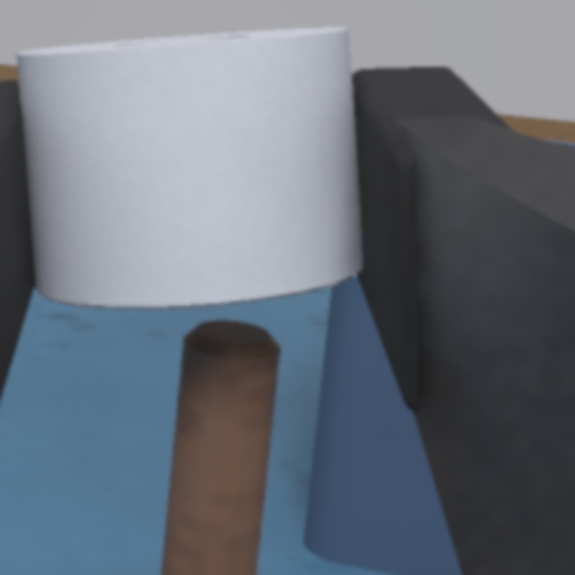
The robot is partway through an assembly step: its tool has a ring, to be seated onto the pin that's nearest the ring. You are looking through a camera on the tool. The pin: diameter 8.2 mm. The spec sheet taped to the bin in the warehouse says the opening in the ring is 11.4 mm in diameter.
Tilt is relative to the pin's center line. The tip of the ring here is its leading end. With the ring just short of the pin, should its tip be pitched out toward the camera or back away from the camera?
Back away from the camera
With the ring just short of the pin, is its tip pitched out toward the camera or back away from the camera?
Out toward the camera
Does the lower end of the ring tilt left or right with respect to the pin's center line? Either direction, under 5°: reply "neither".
right
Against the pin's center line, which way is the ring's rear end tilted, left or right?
left
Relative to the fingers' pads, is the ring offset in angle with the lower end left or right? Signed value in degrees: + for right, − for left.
+2.3
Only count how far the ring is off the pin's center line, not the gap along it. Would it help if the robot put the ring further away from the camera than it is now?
No
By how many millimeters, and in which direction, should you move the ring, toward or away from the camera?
2.3 mm toward the camera
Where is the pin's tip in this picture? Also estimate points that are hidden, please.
[233, 331]
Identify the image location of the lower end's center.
[200, 276]
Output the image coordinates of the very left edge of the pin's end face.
[195, 327]
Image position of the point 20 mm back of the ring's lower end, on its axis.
[182, 41]
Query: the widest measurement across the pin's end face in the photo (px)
75 px
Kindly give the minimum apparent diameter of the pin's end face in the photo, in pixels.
23 px
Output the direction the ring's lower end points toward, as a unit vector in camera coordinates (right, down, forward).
[0.07, 1.00, 0.06]
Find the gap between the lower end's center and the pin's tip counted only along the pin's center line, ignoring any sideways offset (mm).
3.7 mm
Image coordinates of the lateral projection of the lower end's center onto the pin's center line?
[237, 288]
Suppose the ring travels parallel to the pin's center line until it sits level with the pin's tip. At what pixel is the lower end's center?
[195, 319]
